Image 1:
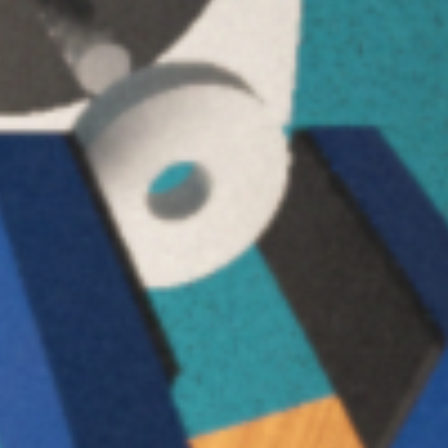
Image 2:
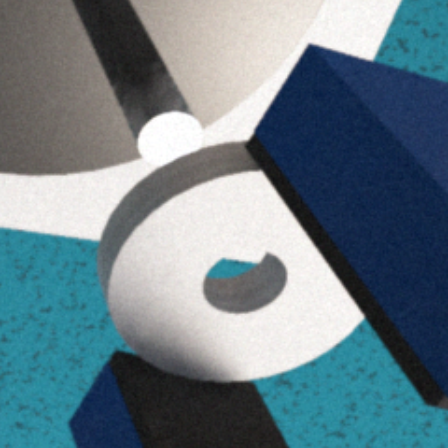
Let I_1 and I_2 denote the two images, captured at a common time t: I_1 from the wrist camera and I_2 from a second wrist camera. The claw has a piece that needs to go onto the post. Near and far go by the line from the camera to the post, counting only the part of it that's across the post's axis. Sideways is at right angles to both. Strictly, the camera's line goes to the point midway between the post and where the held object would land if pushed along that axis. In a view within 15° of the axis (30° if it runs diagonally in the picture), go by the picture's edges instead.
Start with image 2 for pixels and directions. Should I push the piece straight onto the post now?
Yes. It's lined up and straight, so guide it straight on.
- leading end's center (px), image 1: [162, 162]
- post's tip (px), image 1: [104, 68]
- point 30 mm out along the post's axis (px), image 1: [184, 196]
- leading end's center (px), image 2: [227, 247]
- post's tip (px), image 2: [170, 139]
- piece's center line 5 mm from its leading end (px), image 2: [241, 276]
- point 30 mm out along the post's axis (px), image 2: [246, 290]
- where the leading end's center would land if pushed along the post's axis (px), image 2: [172, 139]
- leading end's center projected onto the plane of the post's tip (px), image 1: [104, 70]

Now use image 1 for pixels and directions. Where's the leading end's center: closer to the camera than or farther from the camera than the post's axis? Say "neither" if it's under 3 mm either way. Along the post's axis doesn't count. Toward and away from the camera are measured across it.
neither
